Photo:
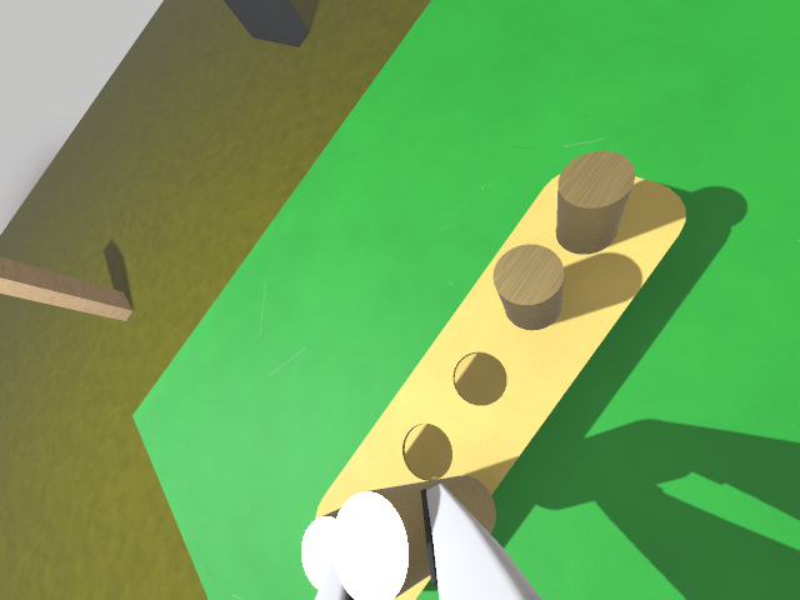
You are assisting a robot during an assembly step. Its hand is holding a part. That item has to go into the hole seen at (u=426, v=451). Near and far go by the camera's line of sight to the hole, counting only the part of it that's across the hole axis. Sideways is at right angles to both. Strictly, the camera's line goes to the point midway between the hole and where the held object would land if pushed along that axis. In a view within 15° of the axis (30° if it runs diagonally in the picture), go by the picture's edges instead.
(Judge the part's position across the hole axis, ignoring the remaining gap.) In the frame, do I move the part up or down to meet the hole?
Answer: up
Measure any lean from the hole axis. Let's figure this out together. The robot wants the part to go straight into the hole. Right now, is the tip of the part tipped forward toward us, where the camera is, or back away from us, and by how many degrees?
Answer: Forward toward us, 5 degrees.
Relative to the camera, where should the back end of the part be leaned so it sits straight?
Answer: Toward the camera
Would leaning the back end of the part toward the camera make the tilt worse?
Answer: No
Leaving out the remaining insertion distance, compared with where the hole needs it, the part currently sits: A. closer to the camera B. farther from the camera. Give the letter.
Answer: A
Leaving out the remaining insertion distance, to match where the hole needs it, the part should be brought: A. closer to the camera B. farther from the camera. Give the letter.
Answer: B
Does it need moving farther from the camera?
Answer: Yes.
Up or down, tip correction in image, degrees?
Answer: Up 8°
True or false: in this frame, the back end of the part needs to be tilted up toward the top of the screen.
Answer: False
